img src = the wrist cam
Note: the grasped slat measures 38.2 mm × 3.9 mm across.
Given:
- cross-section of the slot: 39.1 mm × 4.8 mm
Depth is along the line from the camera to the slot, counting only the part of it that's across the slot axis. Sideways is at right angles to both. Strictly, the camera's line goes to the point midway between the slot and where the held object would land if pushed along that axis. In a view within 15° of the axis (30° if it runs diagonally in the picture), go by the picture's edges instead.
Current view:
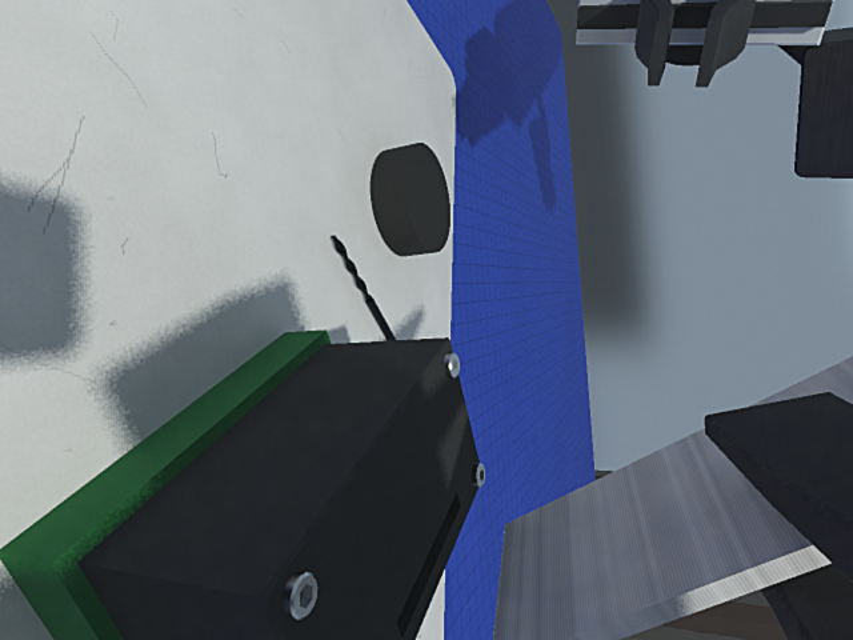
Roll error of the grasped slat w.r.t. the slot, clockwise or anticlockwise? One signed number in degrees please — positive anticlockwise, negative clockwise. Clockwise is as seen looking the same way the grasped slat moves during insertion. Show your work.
Across its tip, its midline runs from (497, 584) to (508, 598)
Matched to the slot, that would run from (497, 585) to (508, 597)
So it's rolled about 2° clockwise
Answer: -2
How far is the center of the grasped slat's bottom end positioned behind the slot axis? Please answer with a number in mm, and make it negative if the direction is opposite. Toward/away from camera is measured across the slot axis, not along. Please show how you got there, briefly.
Tip at (503, 591), slot at (433, 556)
Gap along the axis ≈ 18.2 mm
Pushed straight in, it lands at (425, 579)
Its miss has a component of 4.8 px toward the viewer
Scale that way ≈ 1.77 px/mm
Offset = 4.8 / 1.77 = 2.7 mm
Answer: -2.7
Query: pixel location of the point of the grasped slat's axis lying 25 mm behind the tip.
(608, 546)
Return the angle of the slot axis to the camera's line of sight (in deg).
66
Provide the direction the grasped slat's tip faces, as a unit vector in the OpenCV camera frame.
[-0.77, 0.53, 0.35]
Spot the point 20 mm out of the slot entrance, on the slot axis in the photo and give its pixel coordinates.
(516, 567)
